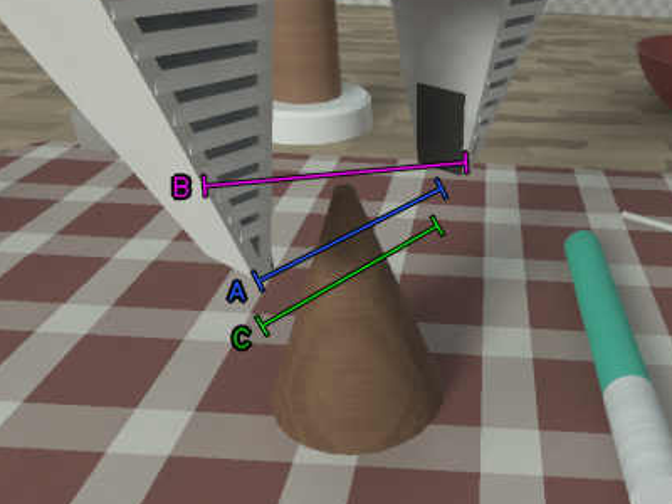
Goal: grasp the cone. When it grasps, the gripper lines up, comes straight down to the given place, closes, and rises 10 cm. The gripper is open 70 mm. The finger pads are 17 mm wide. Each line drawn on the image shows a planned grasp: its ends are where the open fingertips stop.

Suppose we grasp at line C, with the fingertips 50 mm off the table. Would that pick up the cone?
Yes.
